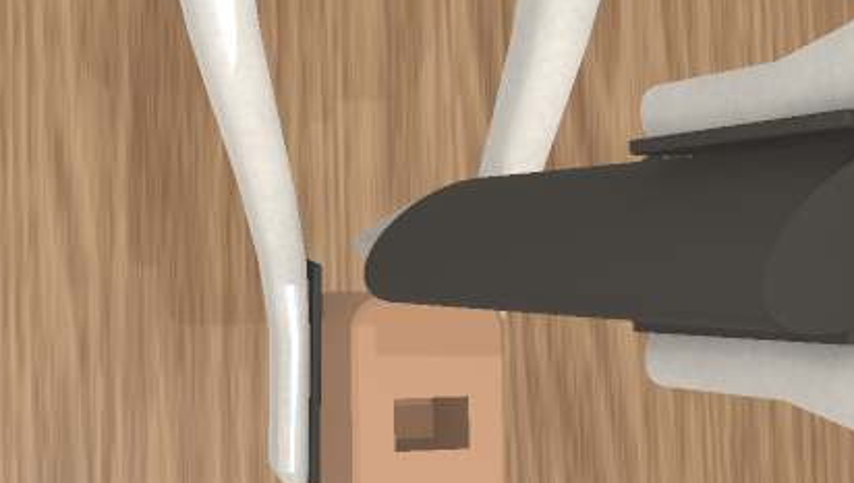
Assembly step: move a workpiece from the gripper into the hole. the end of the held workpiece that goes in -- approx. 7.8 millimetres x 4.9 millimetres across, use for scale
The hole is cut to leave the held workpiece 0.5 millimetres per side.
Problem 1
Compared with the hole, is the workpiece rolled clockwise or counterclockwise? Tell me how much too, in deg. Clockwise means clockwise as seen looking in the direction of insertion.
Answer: 30.0 degrees counterclockwise

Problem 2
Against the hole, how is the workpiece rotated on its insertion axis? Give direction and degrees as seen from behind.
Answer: Anticlockwise 30.0°

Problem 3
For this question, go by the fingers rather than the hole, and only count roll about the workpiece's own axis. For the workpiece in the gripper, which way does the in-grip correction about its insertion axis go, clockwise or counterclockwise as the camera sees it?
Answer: clockwise

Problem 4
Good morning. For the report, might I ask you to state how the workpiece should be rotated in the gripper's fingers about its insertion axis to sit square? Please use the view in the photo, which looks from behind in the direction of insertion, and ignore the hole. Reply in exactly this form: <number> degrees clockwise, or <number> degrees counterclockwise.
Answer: 30.0 degrees clockwise

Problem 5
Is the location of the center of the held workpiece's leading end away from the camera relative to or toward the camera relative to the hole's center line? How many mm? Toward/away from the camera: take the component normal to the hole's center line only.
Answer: 11 mm toward

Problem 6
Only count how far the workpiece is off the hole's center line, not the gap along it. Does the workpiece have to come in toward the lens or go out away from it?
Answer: out

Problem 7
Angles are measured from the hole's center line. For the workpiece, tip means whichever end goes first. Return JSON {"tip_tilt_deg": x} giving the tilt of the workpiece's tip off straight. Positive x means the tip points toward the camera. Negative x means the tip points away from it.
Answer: {"tip_tilt_deg": 5.0}
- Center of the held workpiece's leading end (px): [392, 240]
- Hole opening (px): [431, 423]
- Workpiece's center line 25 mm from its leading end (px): [485, 238]
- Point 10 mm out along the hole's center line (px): [457, 431]
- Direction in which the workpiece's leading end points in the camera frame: [-0.35, 0.03, 0.93]
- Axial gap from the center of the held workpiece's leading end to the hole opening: 13 mm
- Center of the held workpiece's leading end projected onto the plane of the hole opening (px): [361, 242]
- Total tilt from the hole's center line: 5.0 degrees
